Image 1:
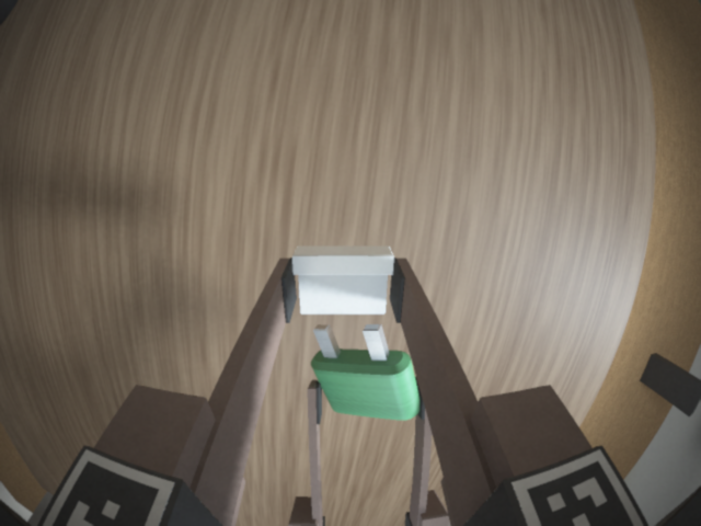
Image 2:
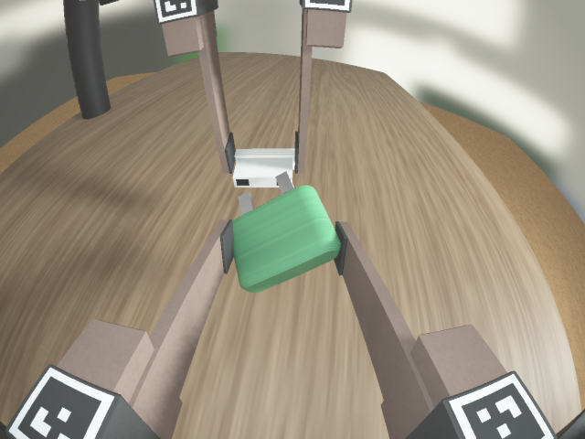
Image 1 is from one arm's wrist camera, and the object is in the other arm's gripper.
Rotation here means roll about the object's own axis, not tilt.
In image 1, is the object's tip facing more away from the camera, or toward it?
Toward
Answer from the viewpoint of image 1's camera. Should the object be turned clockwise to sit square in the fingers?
No
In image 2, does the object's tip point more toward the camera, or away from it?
Away
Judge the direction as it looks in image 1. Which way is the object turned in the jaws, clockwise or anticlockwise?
Clockwise
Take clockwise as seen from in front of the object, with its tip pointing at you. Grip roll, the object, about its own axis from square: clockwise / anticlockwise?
Clockwise
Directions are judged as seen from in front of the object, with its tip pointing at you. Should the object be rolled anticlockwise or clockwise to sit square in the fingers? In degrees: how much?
Anticlockwise, 24°
